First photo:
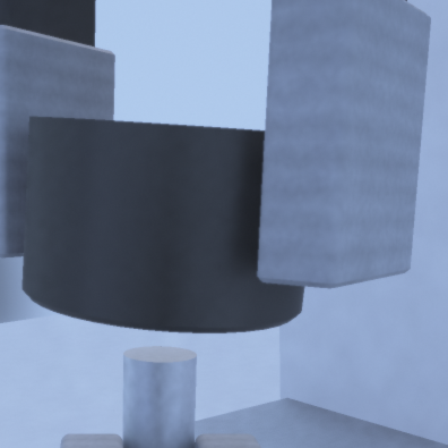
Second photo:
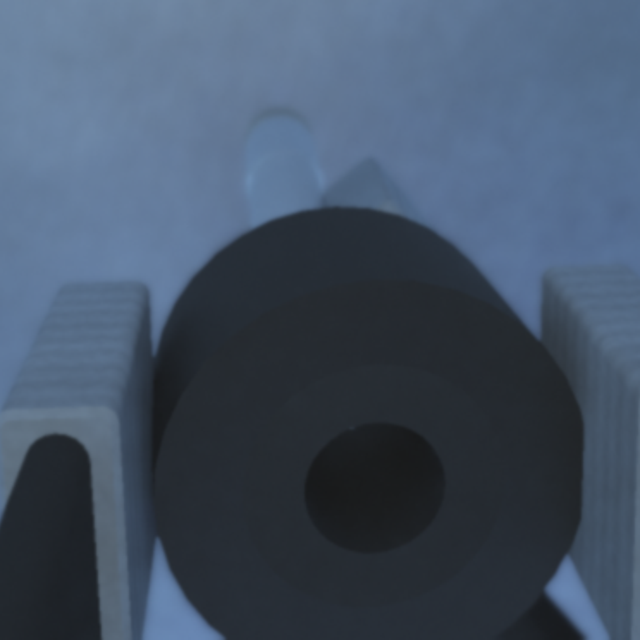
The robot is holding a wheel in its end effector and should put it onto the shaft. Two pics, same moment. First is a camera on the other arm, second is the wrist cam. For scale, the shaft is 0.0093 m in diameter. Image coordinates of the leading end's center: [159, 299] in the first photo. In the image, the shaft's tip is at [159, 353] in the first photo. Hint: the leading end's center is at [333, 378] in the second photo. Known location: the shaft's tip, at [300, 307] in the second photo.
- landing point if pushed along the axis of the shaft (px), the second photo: [327, 345]
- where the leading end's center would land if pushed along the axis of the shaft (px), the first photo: [158, 362]
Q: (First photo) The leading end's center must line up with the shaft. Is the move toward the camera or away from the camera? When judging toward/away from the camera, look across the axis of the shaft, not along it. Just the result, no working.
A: away
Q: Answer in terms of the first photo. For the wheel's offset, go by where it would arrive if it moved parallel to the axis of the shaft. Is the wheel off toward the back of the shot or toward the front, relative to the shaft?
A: Toward the front
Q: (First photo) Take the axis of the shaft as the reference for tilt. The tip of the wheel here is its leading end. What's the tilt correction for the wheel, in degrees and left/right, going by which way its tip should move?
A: 4° right
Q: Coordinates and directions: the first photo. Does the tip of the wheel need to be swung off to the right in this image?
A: Yes.
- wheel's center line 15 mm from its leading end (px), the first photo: [170, 171]
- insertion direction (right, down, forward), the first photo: [0.00, 0.98, 0.18]
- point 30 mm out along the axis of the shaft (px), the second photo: [319, 456]
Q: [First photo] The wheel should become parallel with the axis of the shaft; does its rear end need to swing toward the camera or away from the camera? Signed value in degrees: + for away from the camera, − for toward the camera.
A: 3
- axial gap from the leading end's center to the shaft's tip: 7.6 mm
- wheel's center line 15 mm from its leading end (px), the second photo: [363, 456]
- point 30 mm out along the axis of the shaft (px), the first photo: [164, 108]
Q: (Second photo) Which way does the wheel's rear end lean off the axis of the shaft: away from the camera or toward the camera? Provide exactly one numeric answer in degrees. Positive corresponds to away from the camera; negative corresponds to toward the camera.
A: 1
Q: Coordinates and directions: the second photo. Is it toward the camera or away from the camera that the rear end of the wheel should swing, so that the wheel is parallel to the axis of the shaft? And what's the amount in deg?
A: toward, 1 degree
